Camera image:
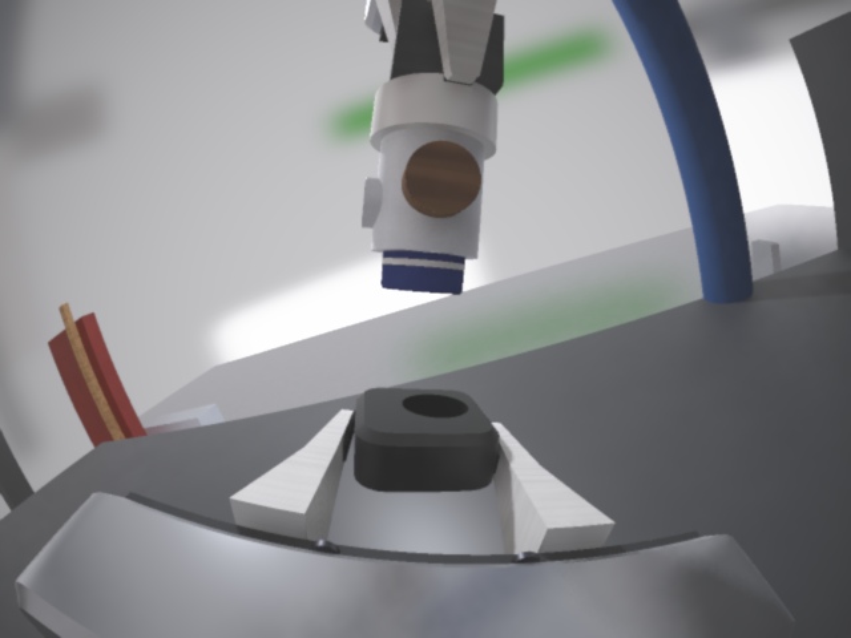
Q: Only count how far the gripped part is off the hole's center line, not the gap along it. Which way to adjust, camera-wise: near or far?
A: Far.

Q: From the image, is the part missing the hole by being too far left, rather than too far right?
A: Yes

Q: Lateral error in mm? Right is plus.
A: -6.1 mm
